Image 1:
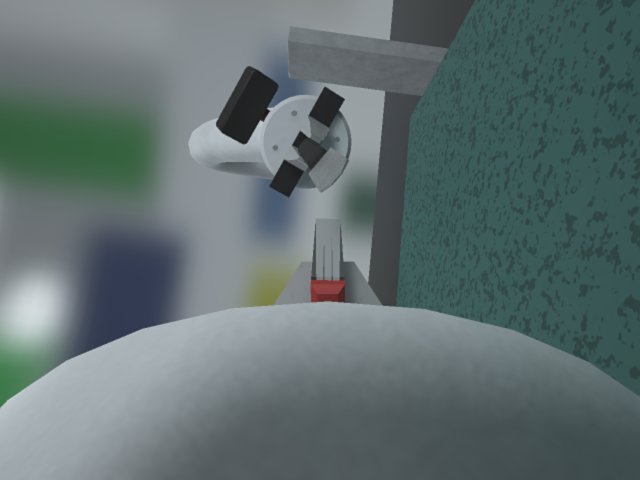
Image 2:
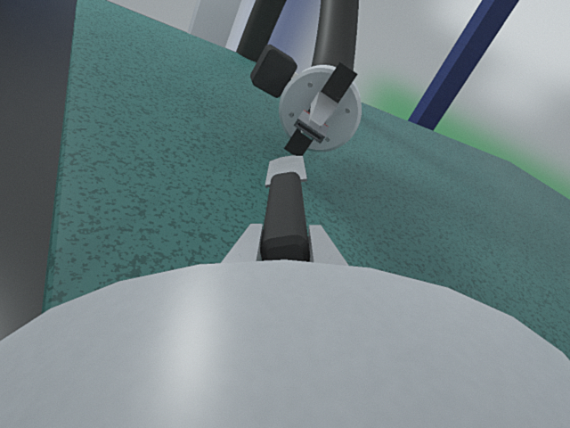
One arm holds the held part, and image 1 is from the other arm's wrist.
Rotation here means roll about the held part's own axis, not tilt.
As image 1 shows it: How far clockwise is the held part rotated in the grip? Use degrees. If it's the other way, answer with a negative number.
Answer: 11
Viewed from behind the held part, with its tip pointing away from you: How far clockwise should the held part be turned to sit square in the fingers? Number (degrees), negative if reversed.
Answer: 11
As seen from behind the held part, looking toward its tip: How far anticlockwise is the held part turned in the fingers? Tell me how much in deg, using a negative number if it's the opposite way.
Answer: 11
